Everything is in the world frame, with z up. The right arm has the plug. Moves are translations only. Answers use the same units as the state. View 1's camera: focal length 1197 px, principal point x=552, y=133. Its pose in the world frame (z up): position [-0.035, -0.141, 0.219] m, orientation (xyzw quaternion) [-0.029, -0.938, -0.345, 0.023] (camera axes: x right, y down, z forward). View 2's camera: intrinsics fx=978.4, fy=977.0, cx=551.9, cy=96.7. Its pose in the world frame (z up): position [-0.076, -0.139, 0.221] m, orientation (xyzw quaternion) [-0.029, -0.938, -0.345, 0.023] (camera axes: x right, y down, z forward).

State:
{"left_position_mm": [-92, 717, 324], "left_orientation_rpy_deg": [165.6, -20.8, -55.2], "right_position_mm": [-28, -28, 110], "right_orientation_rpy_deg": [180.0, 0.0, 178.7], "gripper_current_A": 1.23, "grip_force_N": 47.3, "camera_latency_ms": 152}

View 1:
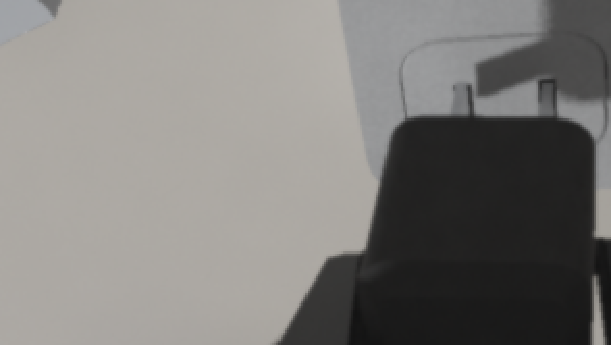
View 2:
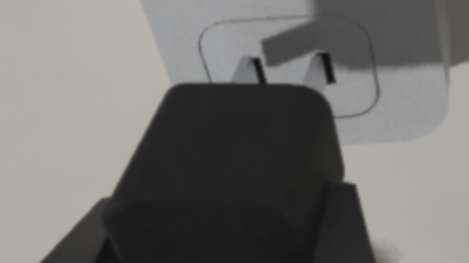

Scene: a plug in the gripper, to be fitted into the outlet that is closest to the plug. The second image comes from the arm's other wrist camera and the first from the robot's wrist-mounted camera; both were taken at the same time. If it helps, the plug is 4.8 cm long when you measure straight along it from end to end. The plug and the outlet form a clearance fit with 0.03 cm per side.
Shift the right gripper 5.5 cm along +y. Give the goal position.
[-28, 27, 110]
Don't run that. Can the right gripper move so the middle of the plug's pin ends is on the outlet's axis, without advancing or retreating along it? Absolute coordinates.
[-28, -25, 110]
